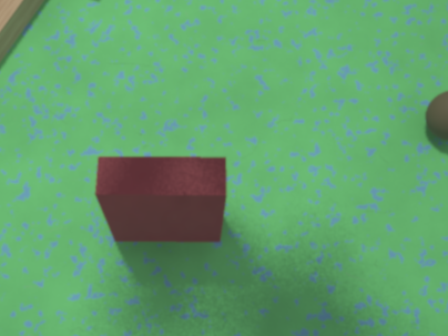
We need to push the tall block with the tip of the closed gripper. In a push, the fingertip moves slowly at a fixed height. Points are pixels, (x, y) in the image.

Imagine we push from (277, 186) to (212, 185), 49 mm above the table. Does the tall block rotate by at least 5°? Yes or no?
No
